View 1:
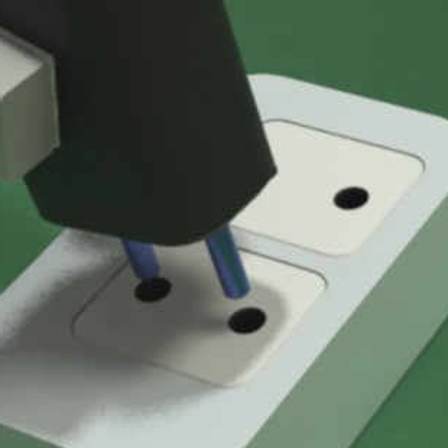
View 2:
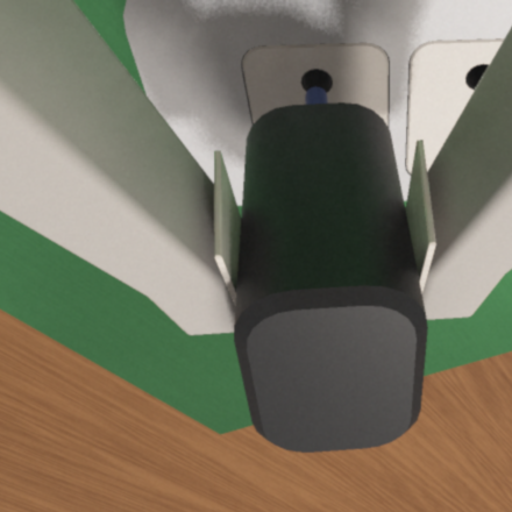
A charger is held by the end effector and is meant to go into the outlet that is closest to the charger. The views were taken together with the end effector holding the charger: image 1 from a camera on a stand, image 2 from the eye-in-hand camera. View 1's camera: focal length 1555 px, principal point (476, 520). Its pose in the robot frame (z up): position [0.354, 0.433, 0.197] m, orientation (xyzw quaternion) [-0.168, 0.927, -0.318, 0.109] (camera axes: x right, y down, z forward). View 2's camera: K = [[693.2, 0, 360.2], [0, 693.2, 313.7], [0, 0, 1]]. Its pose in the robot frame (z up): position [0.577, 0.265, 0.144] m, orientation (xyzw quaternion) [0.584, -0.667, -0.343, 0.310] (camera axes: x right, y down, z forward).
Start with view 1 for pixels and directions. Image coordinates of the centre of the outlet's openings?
(199, 304)
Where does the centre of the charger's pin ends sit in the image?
(192, 283)
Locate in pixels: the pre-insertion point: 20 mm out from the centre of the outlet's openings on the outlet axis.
(168, 209)
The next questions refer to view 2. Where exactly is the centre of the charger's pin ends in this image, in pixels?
(318, 138)
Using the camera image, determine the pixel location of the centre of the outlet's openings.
(320, 120)
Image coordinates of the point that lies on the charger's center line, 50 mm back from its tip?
(330, 314)
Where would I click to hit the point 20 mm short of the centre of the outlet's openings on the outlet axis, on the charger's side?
(318, 189)
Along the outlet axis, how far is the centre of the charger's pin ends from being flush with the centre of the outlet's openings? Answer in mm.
5.0 mm
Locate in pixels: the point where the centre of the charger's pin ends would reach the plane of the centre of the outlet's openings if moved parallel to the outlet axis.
(319, 121)
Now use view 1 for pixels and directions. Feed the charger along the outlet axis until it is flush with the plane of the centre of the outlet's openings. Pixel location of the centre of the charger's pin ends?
(200, 306)
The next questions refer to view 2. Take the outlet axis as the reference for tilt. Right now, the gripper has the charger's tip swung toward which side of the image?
Left
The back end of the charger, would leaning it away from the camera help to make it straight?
Yes
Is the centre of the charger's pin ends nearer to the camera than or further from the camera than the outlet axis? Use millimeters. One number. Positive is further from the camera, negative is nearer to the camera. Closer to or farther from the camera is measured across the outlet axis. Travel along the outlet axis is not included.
+0.3
